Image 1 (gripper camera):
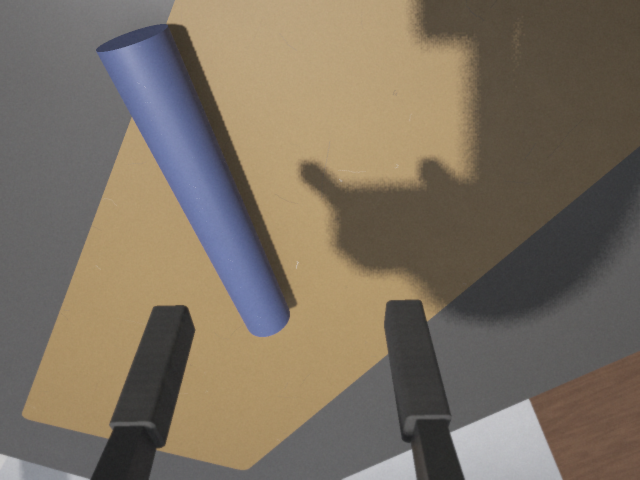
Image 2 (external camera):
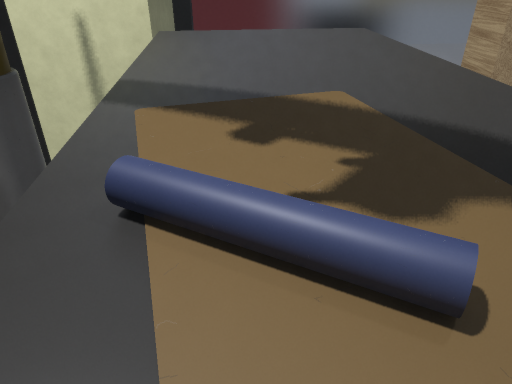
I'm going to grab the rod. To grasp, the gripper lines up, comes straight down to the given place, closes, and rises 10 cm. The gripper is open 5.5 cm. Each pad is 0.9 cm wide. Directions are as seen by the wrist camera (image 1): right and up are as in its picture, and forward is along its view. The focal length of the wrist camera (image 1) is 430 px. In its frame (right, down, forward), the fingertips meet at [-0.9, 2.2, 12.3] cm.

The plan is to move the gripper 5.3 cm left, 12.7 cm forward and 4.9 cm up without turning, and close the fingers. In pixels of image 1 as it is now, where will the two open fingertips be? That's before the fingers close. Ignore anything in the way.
[165, 194] and [260, 191]

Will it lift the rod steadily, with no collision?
Yes

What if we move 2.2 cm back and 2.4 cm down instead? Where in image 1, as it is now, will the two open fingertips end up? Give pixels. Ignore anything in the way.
[164, 435] and [398, 430]

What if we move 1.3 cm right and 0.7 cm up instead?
[238, 293] and [430, 288]

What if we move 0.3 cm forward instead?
[195, 317] and [383, 313]

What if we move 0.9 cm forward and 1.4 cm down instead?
[201, 359] and [380, 354]
